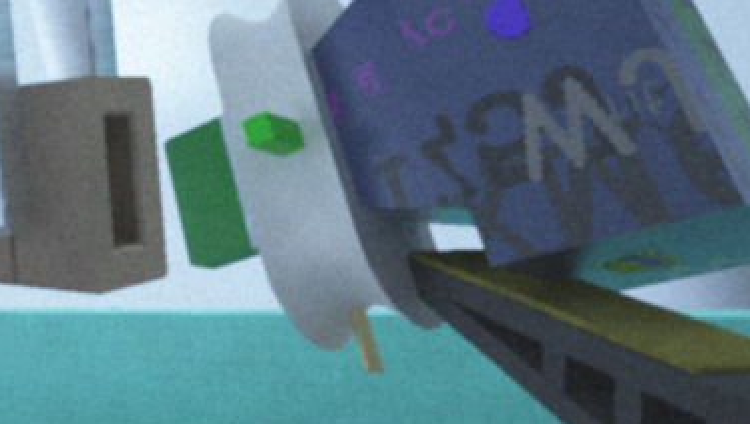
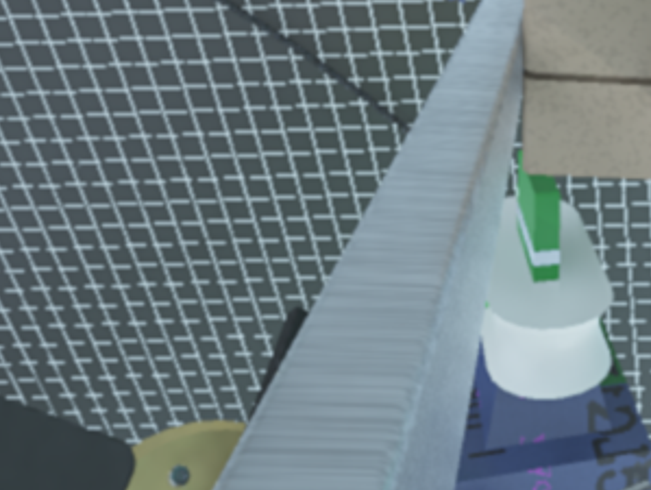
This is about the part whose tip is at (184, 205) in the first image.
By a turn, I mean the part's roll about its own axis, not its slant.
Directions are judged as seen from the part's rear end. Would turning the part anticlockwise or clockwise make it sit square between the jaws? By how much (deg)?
16° anticlockwise

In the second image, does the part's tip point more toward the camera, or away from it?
Toward

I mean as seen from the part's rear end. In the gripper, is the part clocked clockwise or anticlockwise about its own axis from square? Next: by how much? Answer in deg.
16° clockwise
